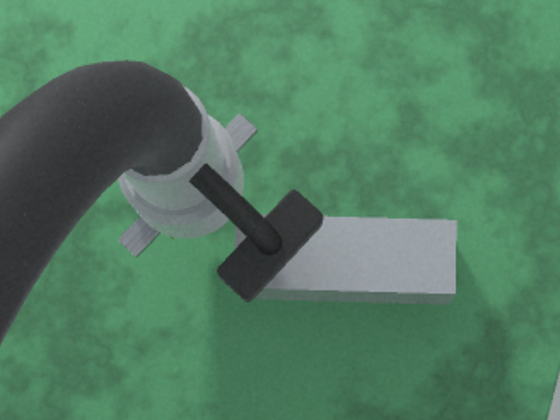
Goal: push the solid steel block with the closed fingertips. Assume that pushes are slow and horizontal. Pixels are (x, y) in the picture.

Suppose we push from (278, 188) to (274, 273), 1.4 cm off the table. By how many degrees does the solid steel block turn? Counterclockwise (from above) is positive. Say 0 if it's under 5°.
33
